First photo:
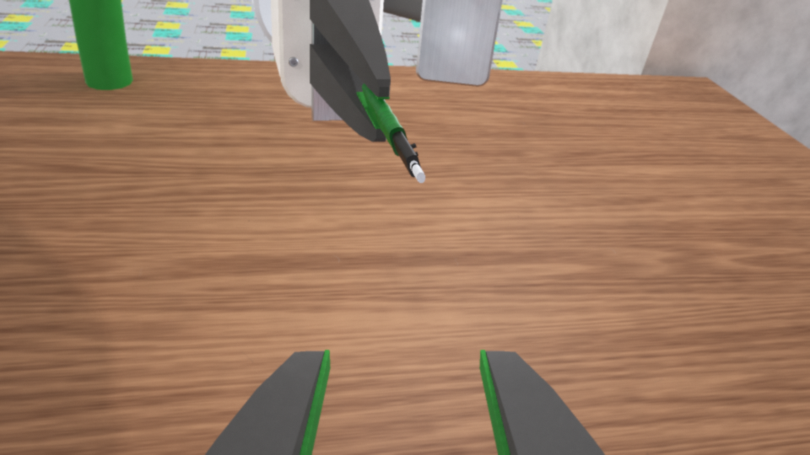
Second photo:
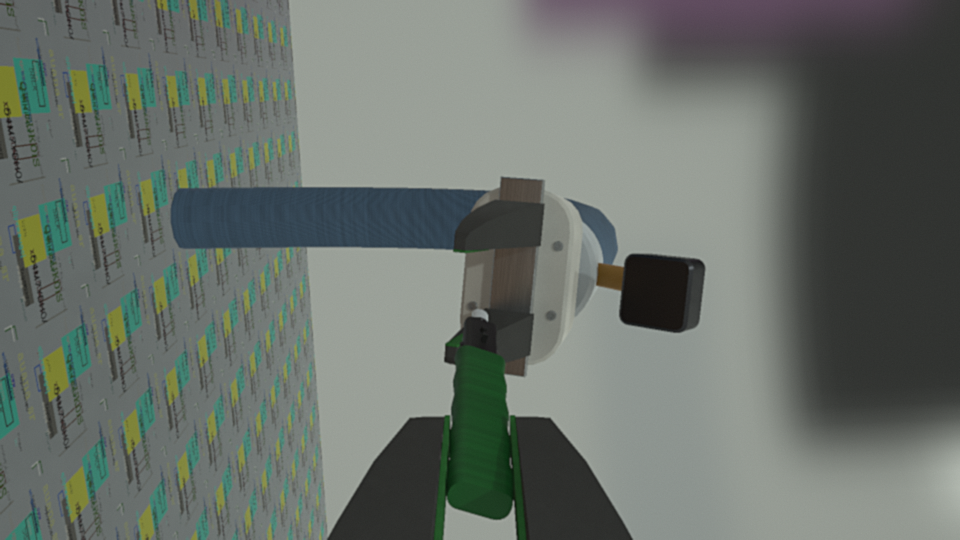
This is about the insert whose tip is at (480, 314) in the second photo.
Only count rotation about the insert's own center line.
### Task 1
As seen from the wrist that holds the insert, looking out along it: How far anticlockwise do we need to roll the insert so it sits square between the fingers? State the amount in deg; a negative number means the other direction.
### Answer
20
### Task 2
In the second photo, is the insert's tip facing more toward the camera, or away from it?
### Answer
Away
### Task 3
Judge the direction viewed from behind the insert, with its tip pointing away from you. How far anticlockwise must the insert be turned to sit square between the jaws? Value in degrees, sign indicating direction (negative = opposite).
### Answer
20
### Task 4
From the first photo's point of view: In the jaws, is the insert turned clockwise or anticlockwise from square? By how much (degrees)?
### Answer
20° anticlockwise
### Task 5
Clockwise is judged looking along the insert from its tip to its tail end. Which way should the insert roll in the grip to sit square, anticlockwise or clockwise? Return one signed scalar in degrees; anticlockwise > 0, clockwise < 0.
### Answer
-20
